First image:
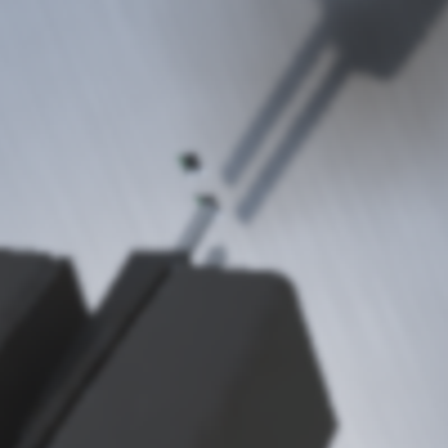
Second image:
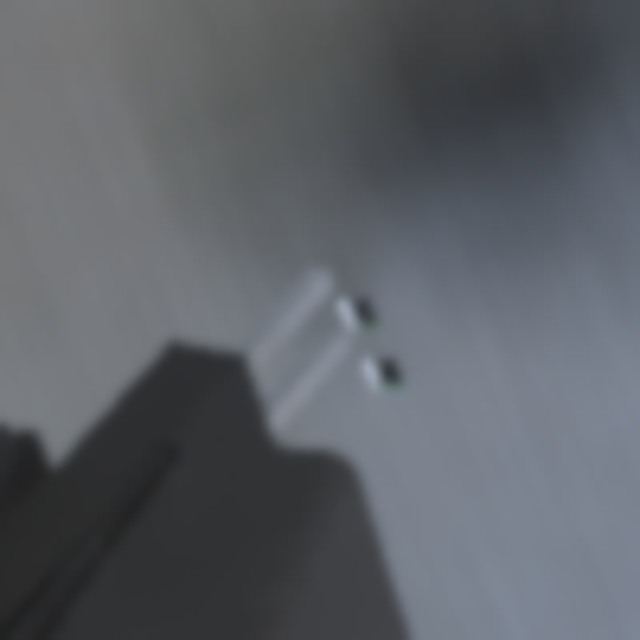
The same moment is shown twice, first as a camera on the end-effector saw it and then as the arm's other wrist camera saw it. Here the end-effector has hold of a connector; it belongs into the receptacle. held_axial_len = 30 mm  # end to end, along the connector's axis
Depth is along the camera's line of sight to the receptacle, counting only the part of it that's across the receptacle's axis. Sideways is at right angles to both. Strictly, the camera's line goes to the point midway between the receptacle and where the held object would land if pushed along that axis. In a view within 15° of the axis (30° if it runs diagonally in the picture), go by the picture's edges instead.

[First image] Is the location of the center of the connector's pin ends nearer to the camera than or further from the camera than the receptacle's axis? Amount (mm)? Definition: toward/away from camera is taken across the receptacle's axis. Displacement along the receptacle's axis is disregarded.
1 mm further
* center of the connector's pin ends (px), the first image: (214, 230)
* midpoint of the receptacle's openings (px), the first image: (199, 185)
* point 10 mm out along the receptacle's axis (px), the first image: (137, 265)
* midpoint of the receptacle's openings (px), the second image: (373, 344)
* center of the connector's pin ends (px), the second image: (331, 307)
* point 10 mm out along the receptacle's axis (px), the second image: (289, 463)
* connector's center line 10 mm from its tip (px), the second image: (220, 430)
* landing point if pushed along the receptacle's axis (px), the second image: (341, 293)
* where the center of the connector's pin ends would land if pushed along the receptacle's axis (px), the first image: (221, 220)
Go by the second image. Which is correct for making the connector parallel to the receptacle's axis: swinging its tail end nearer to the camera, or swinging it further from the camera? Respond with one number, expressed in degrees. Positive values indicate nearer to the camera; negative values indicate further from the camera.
8
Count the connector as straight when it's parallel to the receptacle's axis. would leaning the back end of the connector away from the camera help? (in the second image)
no
